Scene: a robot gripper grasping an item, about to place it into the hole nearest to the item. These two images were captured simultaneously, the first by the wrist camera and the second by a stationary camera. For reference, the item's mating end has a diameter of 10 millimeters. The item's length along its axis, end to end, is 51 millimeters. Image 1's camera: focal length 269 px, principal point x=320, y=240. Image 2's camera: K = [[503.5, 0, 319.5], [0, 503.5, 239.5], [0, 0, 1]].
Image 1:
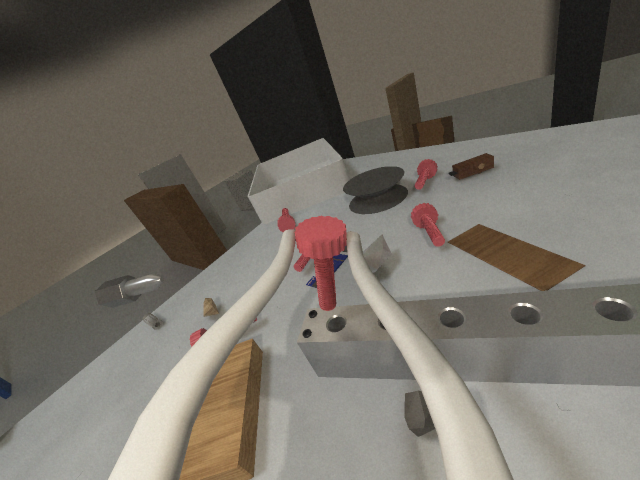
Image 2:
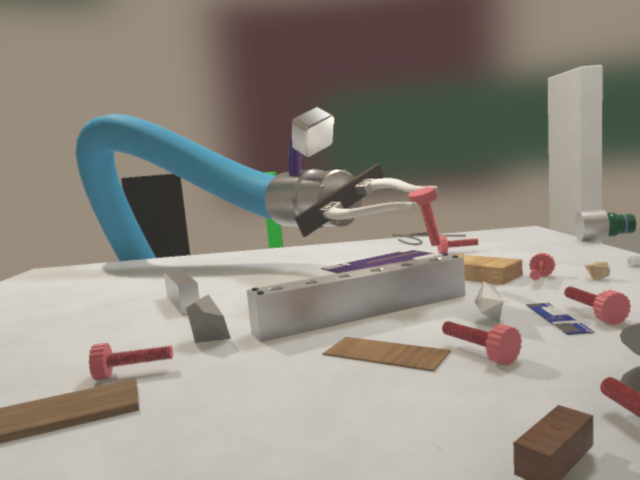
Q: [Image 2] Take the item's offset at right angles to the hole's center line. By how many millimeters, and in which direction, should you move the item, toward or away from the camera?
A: 1.0 mm away from the camera
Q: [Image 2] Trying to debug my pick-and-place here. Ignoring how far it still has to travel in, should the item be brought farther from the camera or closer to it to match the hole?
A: Farther
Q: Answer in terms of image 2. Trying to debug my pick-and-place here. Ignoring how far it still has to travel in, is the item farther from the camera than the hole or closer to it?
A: Closer
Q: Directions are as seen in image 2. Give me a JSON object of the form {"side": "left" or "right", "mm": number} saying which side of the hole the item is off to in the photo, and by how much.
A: {"side": "right", "mm": 1.6}
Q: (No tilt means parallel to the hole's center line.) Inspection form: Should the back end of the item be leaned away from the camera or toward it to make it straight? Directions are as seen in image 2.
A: The back end should be leaned 10° away from the camera.
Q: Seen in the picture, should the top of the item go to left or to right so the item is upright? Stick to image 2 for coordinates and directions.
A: right
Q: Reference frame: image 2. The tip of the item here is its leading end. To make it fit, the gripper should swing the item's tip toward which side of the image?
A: Left
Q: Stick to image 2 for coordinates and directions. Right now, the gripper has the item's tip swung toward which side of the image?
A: Right
